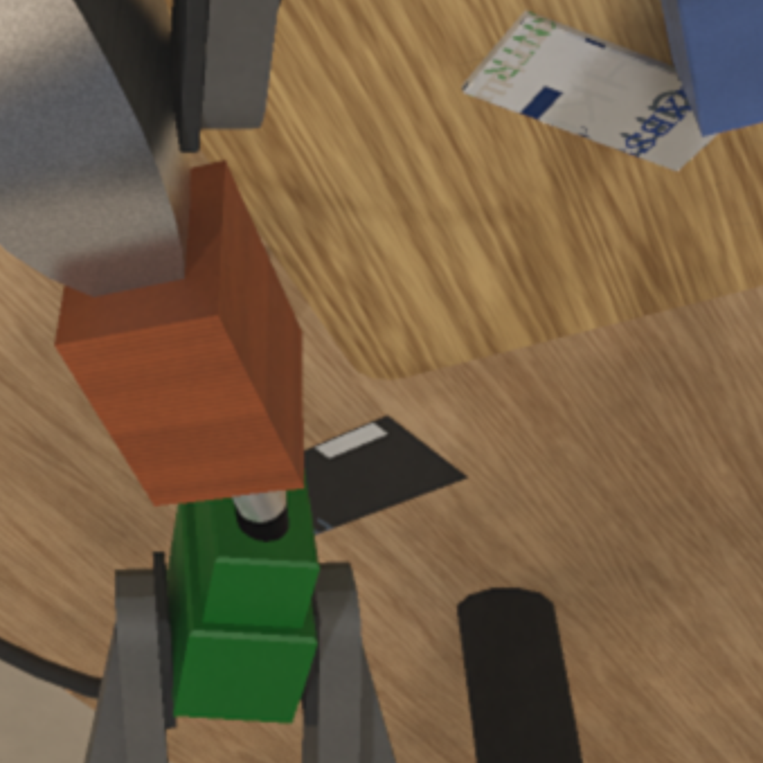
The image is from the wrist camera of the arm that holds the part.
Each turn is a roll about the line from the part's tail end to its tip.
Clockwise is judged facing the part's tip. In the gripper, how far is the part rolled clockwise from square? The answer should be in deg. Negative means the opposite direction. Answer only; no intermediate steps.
-8
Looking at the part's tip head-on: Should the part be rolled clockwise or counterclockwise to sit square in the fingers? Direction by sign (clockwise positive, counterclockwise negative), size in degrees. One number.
8
